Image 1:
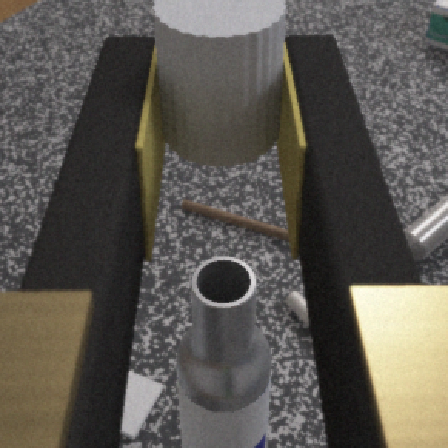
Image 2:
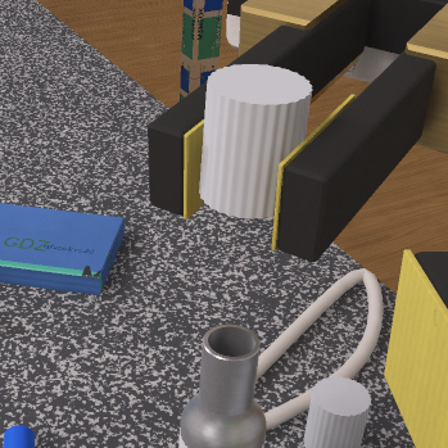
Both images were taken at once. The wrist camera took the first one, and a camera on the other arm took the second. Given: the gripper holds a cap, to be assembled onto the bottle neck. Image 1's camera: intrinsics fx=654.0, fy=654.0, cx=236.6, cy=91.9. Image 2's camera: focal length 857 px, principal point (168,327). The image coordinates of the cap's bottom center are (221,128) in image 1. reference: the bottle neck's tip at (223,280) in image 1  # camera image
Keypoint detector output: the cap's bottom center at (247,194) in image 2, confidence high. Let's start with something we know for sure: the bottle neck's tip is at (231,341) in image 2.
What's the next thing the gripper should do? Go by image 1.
It's lined up and straight, so slide it straight on.
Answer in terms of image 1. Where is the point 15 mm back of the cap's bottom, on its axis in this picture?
(220,53)
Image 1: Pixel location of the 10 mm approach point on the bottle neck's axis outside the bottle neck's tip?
(223,247)
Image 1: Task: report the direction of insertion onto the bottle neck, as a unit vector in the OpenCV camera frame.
[-0.01, 0.83, 0.57]
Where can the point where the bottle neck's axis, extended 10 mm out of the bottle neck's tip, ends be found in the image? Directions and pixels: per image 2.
(234,307)
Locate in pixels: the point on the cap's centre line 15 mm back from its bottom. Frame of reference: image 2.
(254,126)
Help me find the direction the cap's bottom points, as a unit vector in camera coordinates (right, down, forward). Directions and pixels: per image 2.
[-0.04, 0.79, 0.61]
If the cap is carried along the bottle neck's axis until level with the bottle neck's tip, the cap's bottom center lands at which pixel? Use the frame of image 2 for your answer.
(232,341)
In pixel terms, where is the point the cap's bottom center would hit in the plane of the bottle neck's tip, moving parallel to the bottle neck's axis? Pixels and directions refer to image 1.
(222,280)
